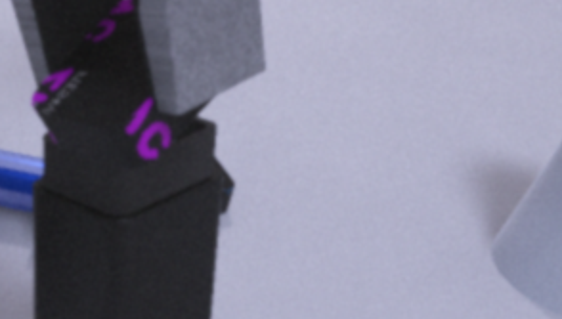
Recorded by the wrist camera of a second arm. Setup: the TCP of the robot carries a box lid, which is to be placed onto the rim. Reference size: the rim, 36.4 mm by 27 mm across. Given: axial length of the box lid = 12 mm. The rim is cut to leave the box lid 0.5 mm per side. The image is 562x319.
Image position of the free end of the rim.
[130, 130]
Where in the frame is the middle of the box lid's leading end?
[154, 93]
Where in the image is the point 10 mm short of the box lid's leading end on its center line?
[135, 57]
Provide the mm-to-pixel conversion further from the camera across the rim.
1.6
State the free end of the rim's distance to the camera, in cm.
26.7 cm
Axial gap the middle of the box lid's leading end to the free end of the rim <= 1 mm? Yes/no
no
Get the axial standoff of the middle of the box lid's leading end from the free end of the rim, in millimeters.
17.4 mm
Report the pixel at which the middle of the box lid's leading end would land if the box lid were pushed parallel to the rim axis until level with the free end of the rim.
[150, 167]
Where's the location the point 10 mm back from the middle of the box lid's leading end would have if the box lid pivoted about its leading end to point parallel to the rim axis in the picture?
[156, 47]
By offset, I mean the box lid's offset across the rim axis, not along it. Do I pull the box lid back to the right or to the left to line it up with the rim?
left
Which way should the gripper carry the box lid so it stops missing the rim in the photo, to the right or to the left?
It should carry it to the left.
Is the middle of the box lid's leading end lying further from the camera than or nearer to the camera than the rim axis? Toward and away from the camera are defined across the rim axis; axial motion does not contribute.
nearer
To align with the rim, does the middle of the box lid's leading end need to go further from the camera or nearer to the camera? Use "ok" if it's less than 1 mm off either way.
further
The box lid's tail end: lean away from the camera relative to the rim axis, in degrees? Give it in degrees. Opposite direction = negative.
-17
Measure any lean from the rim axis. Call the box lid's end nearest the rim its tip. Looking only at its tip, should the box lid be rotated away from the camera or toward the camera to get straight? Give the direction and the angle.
Toward the camera, 17°
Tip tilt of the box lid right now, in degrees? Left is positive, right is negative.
-26°
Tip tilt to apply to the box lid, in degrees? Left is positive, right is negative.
+26°
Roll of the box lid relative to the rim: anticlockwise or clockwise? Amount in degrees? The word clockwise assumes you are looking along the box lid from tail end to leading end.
clockwise, 5°
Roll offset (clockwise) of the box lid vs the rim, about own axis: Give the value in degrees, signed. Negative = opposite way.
5
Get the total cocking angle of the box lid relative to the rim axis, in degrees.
31°
